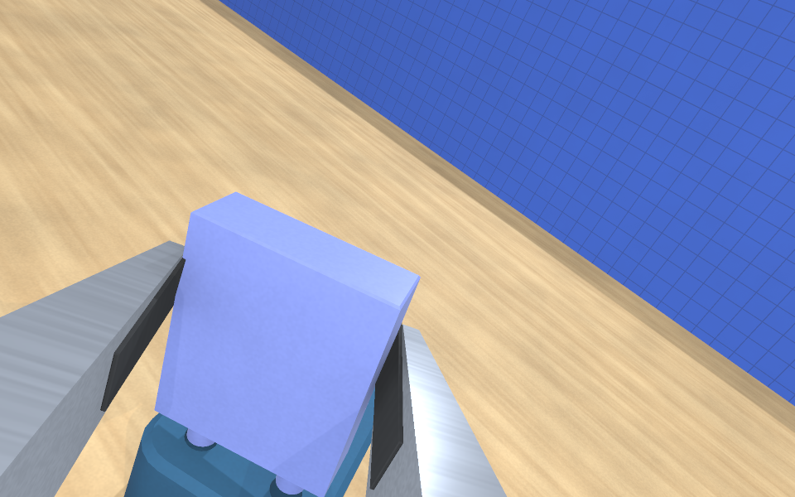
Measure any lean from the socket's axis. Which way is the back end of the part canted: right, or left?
It's canted left.
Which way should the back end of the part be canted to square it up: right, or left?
It should be canted right.
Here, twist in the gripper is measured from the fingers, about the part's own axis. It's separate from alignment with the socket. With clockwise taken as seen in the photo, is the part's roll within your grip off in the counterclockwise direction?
No
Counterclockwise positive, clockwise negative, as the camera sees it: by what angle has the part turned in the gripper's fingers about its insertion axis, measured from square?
-18°
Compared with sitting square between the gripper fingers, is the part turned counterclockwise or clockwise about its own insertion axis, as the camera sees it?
Clockwise
